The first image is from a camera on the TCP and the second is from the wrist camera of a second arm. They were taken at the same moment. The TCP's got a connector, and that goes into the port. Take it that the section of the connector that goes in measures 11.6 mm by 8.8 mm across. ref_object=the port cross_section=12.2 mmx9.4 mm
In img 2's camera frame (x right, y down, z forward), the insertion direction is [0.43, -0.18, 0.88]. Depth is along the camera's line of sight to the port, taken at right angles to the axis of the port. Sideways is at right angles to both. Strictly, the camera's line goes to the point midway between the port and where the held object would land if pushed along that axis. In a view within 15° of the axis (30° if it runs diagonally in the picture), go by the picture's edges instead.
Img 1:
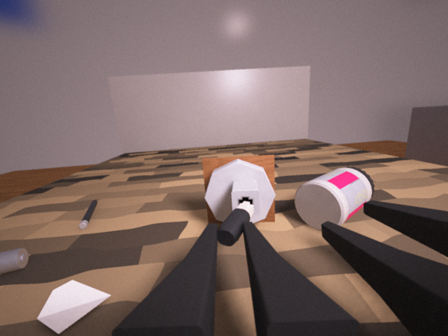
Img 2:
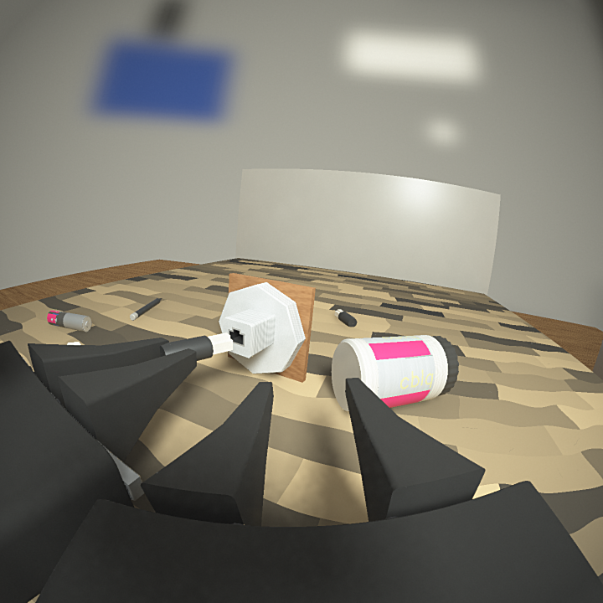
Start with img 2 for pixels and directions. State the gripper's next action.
Swing the connector's back end 10.6° down in the image and 17.1° towards the camera, pivoting on its tip. Shift the connector 1 mm away from the camera. Then guide it straight in.
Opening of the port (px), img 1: [245, 203]
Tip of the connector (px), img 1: [247, 207]
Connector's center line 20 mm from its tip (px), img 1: [238, 219]
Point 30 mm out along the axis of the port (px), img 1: [246, 220]
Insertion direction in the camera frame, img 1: [0.07, -0.25, 0.97]
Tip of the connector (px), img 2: [228, 341]
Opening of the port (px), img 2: [236, 337]
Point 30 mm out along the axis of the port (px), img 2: [205, 351]
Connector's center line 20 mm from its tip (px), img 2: [201, 347]
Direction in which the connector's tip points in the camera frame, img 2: [0.71, -0.12, 0.69]
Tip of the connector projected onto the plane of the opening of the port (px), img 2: [237, 337]
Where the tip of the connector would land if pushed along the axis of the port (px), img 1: [246, 202]
